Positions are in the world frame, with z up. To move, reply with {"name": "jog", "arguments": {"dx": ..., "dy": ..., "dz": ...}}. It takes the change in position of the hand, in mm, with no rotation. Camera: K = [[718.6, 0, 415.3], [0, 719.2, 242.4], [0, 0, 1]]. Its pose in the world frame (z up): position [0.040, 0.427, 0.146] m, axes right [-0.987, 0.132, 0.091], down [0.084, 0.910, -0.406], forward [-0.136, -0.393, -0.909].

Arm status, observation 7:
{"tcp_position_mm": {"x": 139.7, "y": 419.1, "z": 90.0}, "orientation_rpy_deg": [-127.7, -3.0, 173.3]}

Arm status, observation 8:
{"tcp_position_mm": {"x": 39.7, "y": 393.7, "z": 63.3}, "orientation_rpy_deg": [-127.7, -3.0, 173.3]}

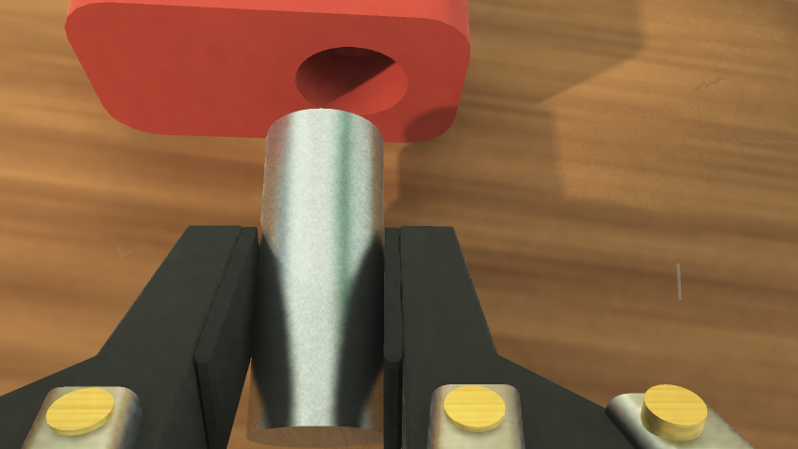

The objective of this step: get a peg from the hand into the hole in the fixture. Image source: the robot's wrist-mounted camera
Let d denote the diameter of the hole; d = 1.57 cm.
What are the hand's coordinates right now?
{"x": 39.7, "y": 393.7, "z": 63.3}
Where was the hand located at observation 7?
{"x": 139.7, "y": 419.1, "z": 90.0}
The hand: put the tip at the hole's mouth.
{"name": "jog", "arguments": {"dx": -4.5, "dy": -10.5, "dz": -2.2}}
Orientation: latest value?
[-127.7, -3.0, 173.3]
